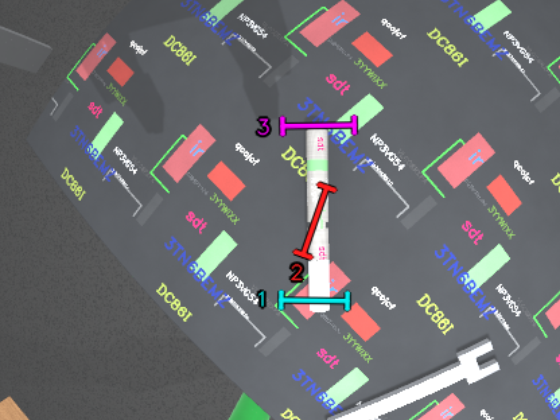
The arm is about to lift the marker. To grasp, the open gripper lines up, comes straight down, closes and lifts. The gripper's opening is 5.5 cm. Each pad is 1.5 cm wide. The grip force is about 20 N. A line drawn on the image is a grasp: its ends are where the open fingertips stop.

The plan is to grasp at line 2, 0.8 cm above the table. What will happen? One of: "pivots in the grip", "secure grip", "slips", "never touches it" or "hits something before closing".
hits something before closing
